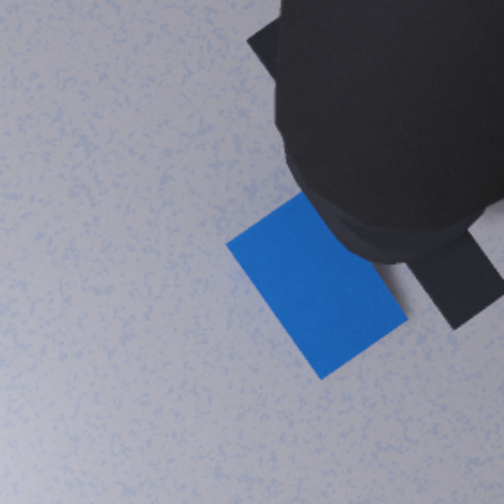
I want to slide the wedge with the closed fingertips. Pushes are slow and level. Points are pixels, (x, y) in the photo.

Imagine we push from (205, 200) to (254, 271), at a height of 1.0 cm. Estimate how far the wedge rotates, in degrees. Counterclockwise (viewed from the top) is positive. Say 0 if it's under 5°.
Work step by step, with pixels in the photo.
In the photo, it goes mostly down.
The center of mass is at (306, 265).
The push's line passes left of the center of mass.
Pushing down, left of the center of mass, turns it counterclockwise.
Answer: 28
